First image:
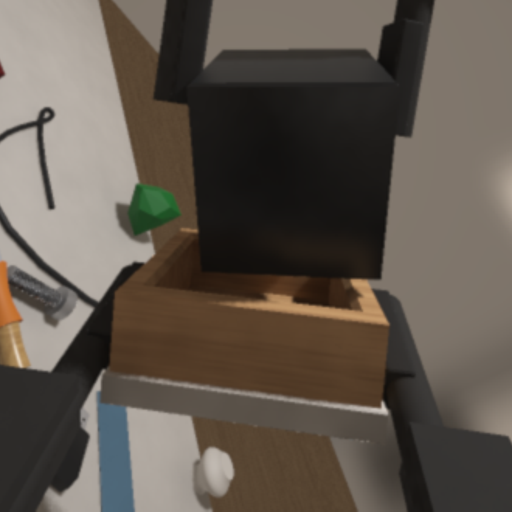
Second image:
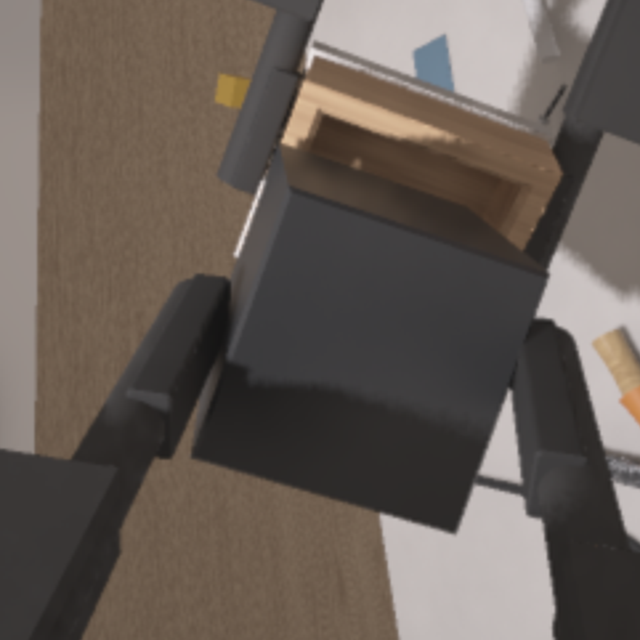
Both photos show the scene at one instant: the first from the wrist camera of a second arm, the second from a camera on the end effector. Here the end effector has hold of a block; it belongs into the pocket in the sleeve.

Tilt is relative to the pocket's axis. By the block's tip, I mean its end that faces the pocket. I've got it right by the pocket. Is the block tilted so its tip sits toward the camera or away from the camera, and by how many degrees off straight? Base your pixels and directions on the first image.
Tip away from the camera, 19°

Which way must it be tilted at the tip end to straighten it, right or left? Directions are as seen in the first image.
left

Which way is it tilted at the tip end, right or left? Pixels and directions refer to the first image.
right

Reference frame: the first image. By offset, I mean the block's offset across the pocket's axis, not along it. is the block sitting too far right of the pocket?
yes

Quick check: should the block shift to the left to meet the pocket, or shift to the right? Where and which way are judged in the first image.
It should shift to the left.

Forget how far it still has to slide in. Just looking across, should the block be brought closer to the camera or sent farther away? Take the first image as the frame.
closer

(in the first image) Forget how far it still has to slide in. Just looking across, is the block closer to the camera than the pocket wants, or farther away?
farther away

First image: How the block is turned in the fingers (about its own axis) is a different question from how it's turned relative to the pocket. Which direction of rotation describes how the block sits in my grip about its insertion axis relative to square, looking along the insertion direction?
Clockwise

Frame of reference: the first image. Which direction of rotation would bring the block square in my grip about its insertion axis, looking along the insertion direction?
Counterclockwise

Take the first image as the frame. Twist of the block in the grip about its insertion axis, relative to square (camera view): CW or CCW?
CW
